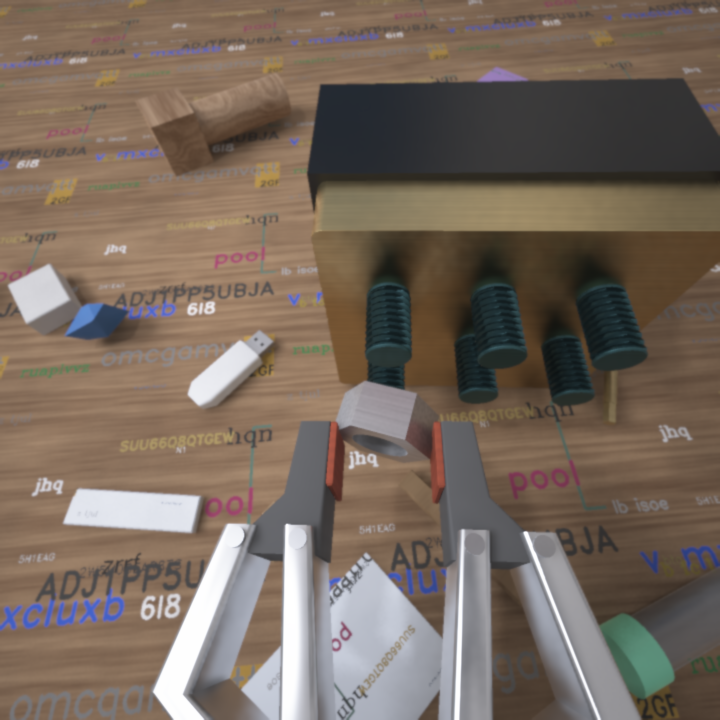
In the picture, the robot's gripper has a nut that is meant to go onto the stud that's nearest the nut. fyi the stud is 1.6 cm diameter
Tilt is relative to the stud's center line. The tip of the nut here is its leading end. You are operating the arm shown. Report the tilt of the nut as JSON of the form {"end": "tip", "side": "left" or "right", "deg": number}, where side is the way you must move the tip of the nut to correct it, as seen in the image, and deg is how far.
{"end": "tip", "side": "left", "deg": 15}
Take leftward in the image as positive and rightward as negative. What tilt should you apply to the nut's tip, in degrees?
15°
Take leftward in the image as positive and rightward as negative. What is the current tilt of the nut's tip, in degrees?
-15°
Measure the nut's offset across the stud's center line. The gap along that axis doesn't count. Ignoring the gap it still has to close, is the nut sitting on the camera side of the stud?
Yes
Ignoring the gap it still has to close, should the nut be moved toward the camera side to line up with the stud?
No
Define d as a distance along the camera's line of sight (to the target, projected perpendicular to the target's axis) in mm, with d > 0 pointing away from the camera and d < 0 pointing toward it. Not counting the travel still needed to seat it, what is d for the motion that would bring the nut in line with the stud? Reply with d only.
1
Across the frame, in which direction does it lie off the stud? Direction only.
right
